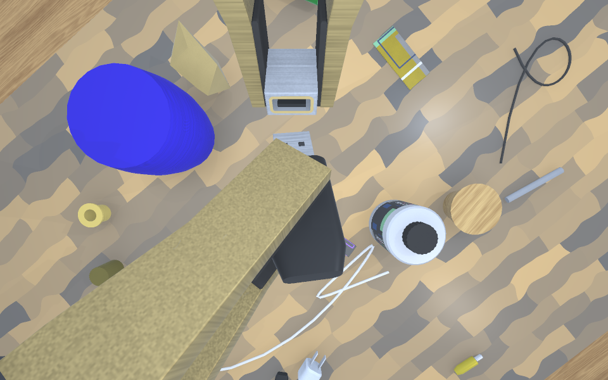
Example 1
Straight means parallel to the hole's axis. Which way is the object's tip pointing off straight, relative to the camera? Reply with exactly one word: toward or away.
away

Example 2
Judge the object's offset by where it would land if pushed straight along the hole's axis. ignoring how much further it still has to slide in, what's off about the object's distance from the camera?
it's too far

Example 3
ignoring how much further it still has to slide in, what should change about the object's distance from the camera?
make it closer

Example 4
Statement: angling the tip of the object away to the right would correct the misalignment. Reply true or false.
true

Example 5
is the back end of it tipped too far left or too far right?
right

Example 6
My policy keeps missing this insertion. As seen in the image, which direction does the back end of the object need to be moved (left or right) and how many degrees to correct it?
Left, 7 degrees
